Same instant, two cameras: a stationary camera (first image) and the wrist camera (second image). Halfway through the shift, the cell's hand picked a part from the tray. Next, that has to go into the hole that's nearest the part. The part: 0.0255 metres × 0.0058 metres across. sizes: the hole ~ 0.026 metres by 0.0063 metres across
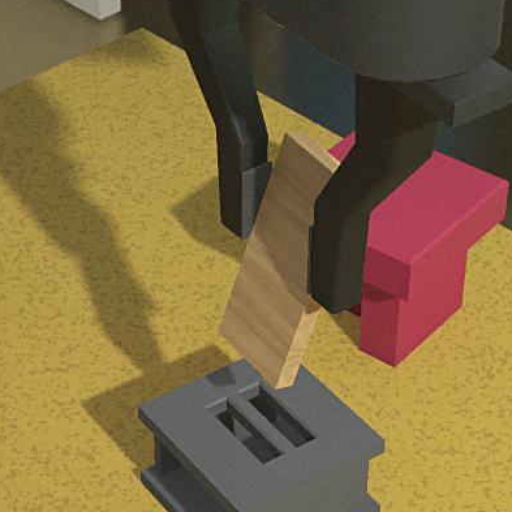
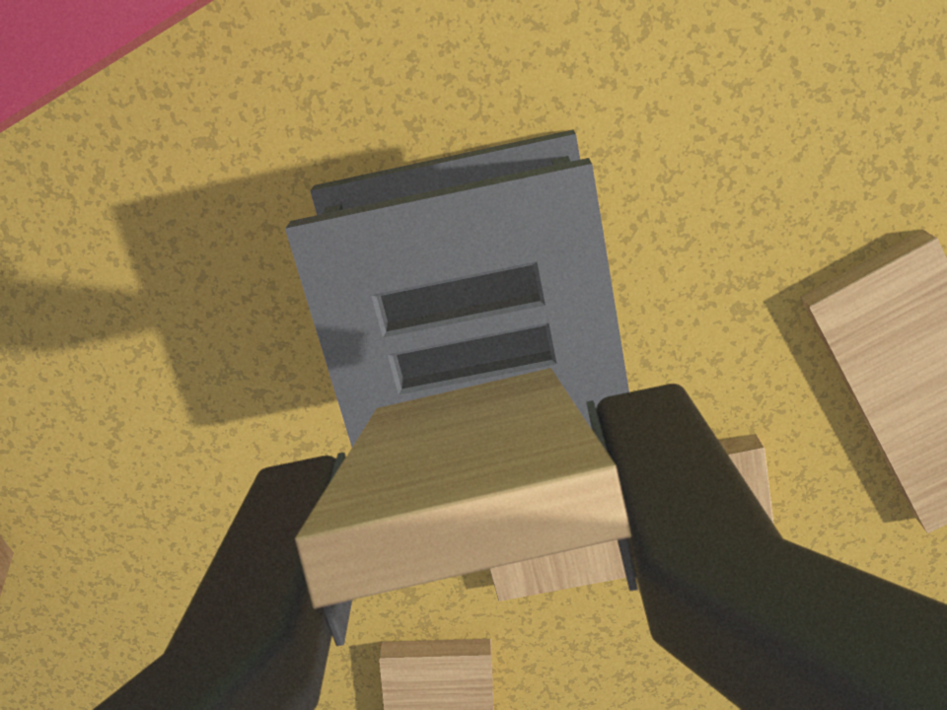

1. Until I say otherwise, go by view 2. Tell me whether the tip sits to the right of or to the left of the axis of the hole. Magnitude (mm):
0.6 mm left
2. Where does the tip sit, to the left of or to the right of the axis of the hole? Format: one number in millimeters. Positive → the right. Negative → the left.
-0.6
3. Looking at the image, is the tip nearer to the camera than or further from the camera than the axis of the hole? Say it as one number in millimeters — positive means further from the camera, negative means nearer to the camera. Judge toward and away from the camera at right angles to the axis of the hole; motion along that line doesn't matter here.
-2.9
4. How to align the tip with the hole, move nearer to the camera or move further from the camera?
further
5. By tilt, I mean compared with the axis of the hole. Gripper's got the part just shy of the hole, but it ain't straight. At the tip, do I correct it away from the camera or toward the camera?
Toward
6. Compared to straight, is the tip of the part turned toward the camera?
No
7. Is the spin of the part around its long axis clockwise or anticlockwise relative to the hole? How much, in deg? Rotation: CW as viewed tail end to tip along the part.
1° anticlockwise
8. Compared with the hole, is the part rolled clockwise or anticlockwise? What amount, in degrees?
1° anticlockwise
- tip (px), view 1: (254, 358)
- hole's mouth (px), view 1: (244, 429)
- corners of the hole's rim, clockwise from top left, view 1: (207, 406), (226, 397), (282, 452), (263, 462)
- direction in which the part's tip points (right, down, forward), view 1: [-0.29, 0.84, 0.45]
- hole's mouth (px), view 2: (472, 359)
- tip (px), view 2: (468, 407)
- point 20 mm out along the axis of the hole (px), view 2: (472, 414)
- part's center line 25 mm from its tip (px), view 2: (466, 443)
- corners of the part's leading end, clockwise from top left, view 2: (376, 407), (550, 367), (559, 406), (386, 446)
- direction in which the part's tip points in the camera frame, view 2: [0.00, -0.11, 0.99]
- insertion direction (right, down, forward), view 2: [0.00, -0.40, 0.91]
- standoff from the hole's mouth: 23.3 mm
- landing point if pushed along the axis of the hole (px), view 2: (469, 343)
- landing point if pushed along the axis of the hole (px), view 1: (253, 425)
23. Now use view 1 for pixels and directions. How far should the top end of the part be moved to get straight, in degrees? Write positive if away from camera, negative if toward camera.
-7°
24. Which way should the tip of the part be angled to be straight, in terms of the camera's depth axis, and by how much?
Away from the camera, 7°
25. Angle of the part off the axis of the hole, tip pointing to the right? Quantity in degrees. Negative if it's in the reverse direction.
-16
